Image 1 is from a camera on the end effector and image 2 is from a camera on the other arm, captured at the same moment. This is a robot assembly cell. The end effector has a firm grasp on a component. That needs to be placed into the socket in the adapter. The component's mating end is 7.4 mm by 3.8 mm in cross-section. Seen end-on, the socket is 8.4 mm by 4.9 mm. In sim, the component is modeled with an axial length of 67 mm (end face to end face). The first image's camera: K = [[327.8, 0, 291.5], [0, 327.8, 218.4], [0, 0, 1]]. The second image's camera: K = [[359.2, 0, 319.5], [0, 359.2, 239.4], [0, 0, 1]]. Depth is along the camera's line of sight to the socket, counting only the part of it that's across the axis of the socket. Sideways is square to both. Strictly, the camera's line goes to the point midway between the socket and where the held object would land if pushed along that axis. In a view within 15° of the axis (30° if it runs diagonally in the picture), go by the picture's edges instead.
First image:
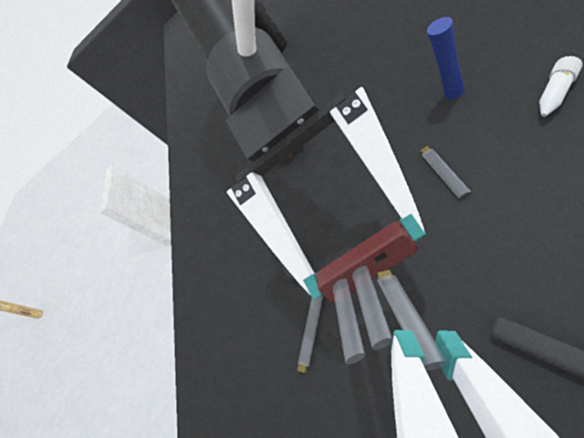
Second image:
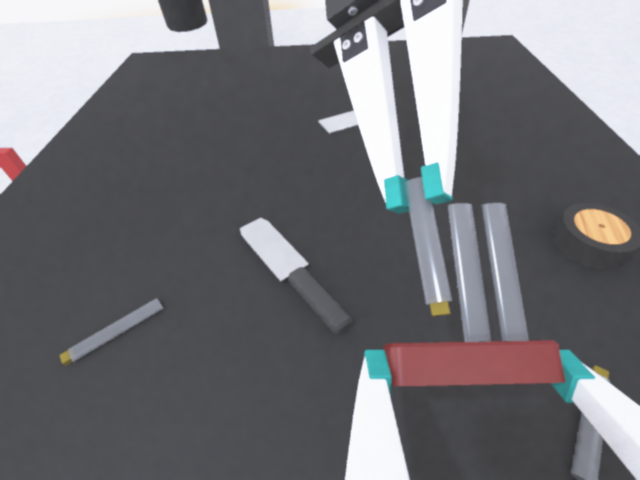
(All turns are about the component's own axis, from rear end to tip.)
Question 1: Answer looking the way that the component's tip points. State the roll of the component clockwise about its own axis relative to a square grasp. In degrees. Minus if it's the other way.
-14
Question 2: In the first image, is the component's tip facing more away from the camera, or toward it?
away
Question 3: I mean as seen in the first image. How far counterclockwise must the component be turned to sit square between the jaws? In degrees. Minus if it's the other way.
-14
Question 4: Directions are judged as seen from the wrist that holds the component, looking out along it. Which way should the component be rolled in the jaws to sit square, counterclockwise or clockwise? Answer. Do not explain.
clockwise
